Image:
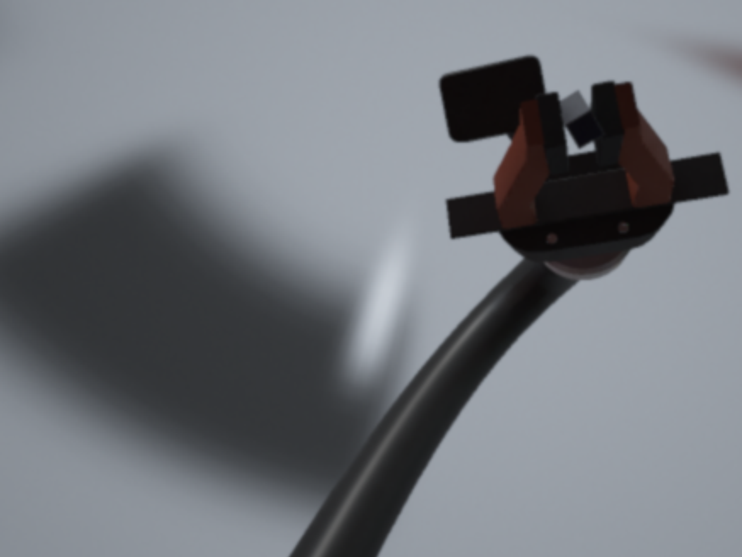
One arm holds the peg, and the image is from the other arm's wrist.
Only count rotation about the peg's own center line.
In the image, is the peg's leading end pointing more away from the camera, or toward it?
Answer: Toward
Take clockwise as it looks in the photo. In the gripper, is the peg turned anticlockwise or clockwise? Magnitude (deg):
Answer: Anticlockwise, 21°
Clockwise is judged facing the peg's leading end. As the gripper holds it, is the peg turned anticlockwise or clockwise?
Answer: Anticlockwise
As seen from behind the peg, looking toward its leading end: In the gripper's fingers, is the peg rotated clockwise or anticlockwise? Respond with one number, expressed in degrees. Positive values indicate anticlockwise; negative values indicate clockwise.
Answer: -21
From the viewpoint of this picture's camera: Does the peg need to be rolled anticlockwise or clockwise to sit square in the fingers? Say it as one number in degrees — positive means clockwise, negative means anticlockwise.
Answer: 21
